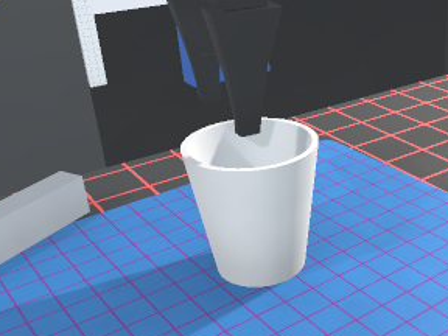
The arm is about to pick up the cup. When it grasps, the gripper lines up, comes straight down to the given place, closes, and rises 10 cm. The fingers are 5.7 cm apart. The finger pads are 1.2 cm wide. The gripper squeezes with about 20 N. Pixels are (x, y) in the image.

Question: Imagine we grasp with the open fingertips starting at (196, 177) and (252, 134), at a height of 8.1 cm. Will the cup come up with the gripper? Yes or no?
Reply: No
